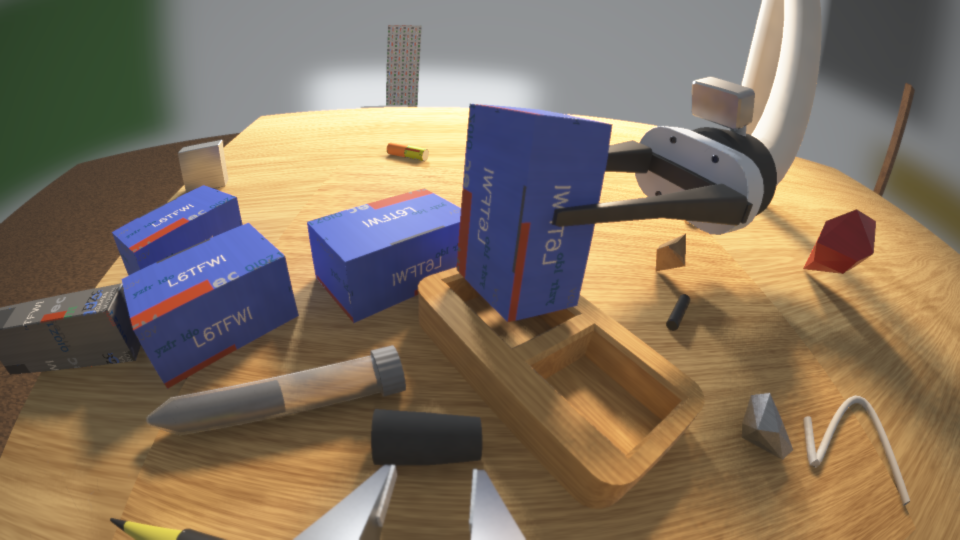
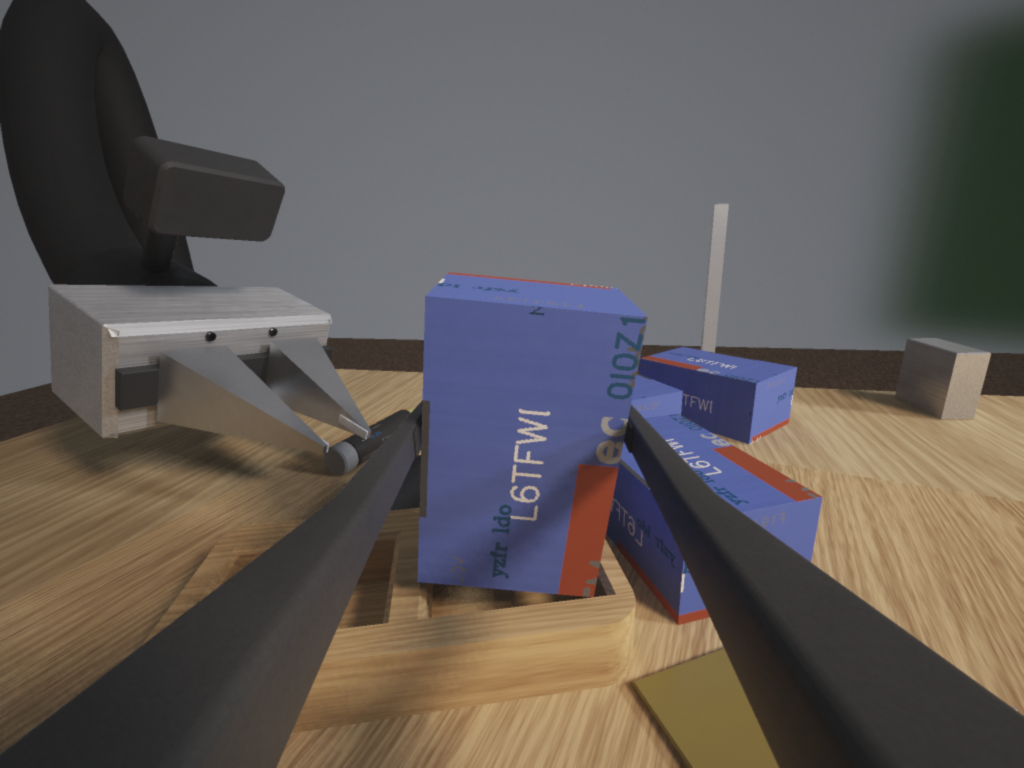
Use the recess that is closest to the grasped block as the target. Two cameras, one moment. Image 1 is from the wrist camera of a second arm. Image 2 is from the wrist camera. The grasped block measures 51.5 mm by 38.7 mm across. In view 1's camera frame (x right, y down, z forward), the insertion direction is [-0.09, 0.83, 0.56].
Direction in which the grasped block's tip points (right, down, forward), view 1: [-0.09, 0.90, 0.43]
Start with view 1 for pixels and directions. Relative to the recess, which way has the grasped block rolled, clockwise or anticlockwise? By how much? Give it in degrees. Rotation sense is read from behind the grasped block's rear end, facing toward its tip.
8.9 degrees clockwise
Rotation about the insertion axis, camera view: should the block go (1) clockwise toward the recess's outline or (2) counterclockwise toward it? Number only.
2
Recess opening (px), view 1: [510, 296]
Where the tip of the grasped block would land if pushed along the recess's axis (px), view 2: [508, 560]
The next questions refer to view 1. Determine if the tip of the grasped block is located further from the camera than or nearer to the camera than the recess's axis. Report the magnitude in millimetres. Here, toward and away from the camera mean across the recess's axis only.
0.5 mm further
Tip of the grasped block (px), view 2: [507, 545]
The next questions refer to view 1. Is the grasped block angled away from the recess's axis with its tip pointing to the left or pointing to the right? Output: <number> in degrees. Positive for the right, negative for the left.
1.1
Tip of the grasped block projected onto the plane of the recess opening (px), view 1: [512, 296]
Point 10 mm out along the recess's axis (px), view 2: [508, 531]
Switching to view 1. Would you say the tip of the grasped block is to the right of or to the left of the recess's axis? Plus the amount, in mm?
1.2 mm right
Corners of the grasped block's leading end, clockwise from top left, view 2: [439, 504], [579, 516], [593, 597], [417, 582]
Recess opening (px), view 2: [509, 557]
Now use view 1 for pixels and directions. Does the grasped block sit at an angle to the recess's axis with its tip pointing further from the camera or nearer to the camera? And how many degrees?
7.9 degrees nearer
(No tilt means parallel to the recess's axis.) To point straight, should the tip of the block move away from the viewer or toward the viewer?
away
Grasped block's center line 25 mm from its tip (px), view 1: [520, 239]
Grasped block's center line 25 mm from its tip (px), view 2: [514, 480]
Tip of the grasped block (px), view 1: [514, 287]
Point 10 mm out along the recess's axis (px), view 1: [512, 280]
